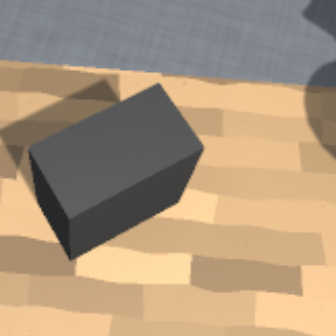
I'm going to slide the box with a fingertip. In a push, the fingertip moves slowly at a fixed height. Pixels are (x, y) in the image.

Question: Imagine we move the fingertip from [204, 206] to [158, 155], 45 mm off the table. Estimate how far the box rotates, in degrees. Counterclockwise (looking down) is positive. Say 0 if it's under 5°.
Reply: 24
